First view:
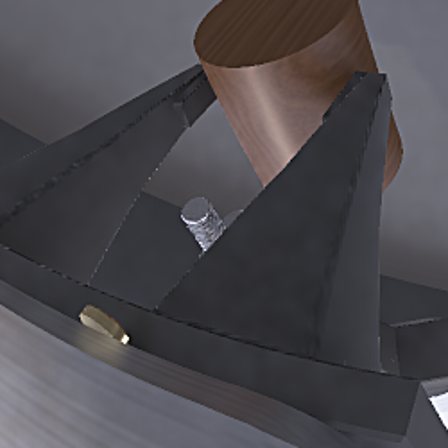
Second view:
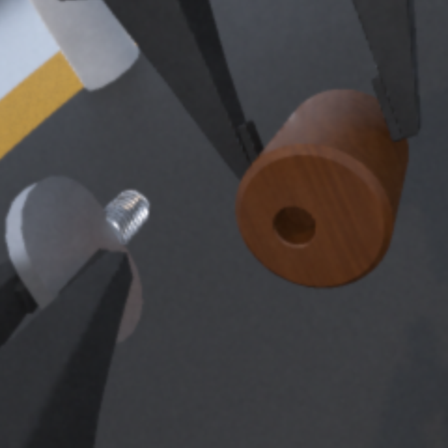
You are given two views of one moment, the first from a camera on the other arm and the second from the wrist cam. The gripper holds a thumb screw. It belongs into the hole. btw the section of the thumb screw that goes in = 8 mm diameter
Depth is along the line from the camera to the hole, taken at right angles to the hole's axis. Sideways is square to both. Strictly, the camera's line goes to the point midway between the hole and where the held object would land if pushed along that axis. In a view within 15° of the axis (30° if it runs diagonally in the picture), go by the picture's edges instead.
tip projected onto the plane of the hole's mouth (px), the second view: (141, 201)
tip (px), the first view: (195, 209)
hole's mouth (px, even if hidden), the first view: (321, 166)
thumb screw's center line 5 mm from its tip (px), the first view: (204, 223)
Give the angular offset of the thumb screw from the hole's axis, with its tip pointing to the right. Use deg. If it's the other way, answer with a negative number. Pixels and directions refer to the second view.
2
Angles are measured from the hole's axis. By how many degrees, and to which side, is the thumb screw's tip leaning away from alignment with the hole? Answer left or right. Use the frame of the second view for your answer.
2 degrees, right
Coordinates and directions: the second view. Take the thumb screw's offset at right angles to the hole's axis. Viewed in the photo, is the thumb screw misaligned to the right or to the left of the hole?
Left
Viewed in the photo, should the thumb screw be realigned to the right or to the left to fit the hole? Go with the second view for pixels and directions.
Right
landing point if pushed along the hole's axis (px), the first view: (189, 200)
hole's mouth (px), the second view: (294, 227)
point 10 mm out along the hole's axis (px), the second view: (281, 253)
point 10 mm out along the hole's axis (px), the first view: (336, 196)
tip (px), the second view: (135, 207)
